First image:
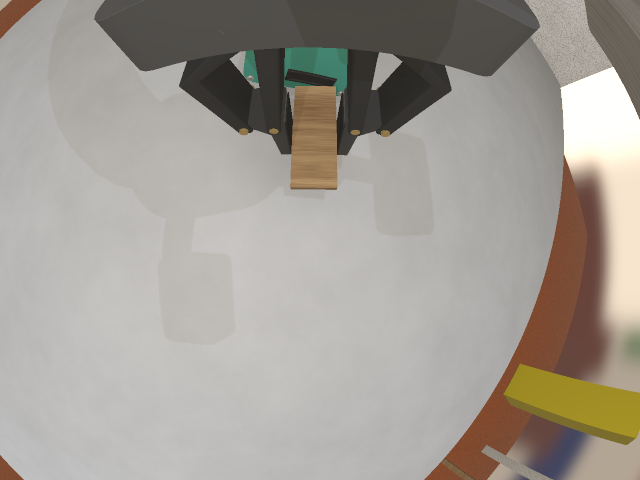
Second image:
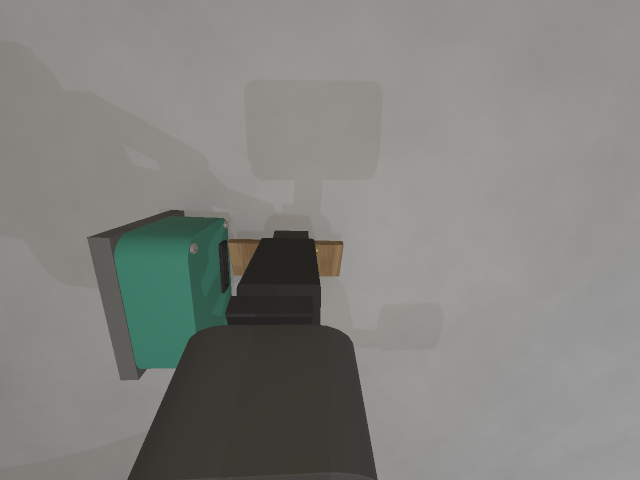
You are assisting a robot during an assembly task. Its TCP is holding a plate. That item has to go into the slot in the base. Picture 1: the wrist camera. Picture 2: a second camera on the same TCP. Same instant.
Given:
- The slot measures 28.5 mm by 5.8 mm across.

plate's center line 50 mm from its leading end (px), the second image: (306,258)
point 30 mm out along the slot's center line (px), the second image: (272,267)
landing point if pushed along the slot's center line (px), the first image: (315,84)

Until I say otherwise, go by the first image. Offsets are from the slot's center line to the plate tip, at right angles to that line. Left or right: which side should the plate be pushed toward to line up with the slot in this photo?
left

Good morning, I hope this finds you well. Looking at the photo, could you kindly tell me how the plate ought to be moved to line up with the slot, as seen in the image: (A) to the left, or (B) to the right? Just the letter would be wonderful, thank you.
A

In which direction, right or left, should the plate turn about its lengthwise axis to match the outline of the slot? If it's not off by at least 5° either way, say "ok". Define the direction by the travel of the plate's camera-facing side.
right

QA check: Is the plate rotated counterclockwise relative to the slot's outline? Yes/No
Yes
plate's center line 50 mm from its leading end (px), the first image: (314,151)

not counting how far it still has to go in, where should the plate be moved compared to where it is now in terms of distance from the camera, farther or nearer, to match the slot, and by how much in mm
nearer, 5.1 mm

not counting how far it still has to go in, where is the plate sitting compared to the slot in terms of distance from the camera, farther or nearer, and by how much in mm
farther, 5.1 mm
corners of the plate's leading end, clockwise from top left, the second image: (229,238), (235,270), (233,275), (227,243)
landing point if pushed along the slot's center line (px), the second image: (227,257)
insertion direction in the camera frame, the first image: [0.02, -1.00, 0.06]
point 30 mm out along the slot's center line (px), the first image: (309,115)

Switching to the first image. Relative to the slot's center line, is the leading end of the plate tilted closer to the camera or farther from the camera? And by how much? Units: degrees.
closer, 0.5°
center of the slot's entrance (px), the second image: (225,266)
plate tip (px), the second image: (231,257)
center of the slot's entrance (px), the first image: (310,80)
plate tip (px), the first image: (315,87)

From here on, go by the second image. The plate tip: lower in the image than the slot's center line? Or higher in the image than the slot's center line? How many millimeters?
higher, 5.8 mm
